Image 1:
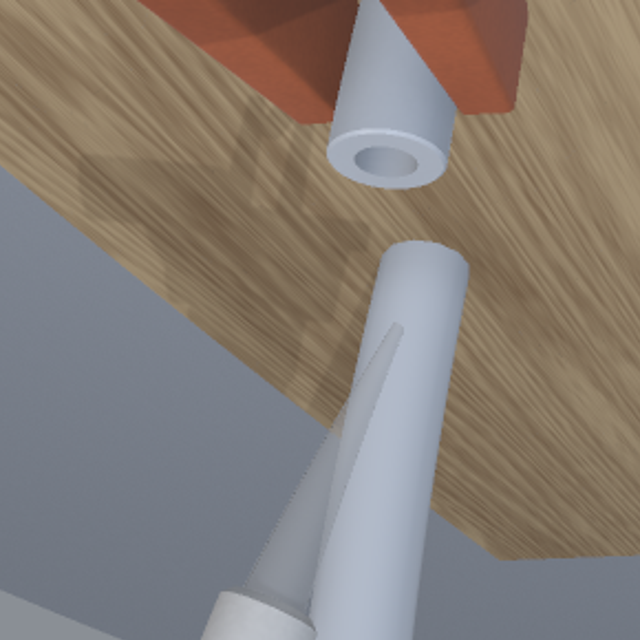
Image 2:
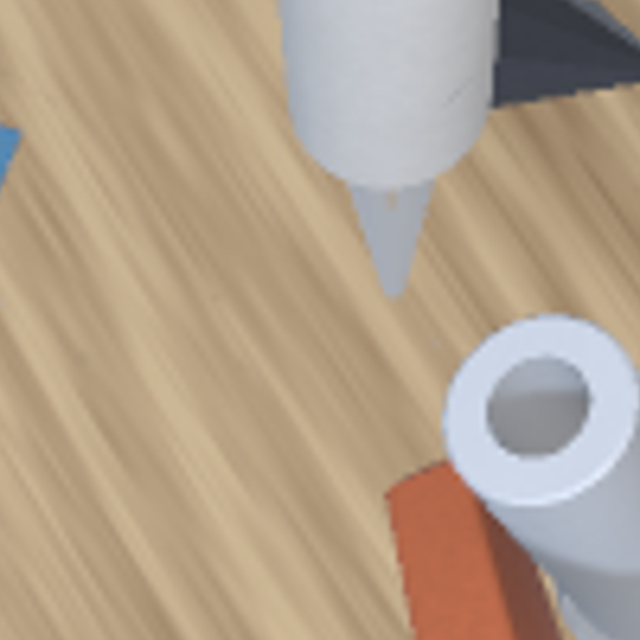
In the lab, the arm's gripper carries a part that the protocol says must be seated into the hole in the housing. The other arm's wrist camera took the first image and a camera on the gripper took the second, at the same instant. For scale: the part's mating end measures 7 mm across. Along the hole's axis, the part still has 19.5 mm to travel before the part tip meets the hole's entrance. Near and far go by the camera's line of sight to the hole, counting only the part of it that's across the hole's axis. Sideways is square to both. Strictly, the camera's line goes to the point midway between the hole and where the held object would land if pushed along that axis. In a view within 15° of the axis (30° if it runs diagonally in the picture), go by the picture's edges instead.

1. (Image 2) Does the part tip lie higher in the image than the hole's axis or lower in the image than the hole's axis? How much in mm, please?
Higher, 1.0 mm
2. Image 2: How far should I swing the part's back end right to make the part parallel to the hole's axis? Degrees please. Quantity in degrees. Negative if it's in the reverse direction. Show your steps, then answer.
Tip at (393, 288)
30 mm back along its center line: (390, 122)
If it were straight, that would be at (231, 82)
The difference has a component of 156.2 px right
At about 16.89 px/mm, that's 156.2 / 16.89 = 9.2 mm
Its back end leans asin(9.2 / 30) = 18° that way, so its tip points left
Answer: -18
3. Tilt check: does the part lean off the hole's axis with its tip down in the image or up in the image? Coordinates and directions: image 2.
Up
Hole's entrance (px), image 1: (385, 162)
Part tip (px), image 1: (398, 326)
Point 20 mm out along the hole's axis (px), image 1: (360, 323)
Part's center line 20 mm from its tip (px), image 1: (323, 485)
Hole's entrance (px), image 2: (538, 406)
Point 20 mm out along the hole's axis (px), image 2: (454, 295)
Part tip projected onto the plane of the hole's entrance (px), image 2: (479, 396)
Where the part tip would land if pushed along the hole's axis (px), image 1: (421, 171)
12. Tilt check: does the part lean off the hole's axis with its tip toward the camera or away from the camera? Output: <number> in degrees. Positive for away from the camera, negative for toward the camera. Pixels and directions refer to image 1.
5
